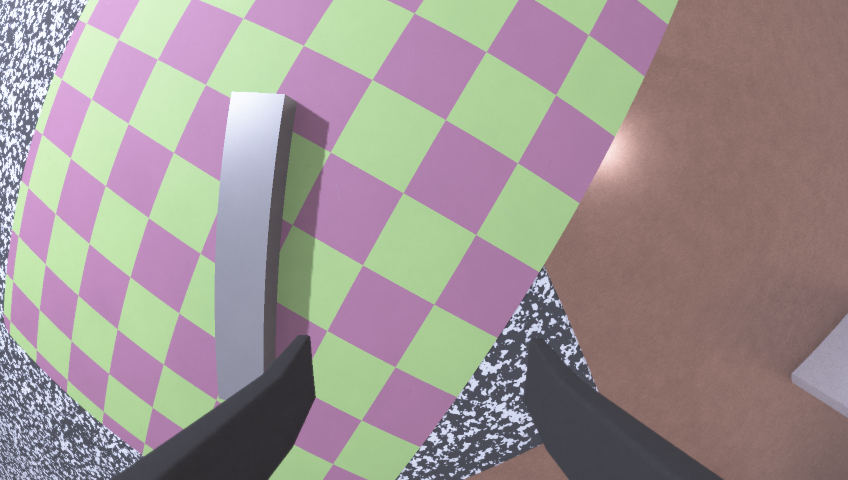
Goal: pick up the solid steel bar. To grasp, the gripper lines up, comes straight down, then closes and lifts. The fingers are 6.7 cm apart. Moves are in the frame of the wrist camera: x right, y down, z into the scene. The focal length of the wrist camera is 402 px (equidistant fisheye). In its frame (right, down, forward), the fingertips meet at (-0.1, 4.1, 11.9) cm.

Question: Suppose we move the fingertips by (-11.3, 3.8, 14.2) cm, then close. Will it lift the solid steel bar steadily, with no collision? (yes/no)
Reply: no

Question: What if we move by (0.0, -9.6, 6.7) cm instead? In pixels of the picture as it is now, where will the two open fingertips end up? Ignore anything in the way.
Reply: (351, 122) and (491, 125)

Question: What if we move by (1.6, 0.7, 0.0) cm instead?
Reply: (362, 392) and (570, 388)
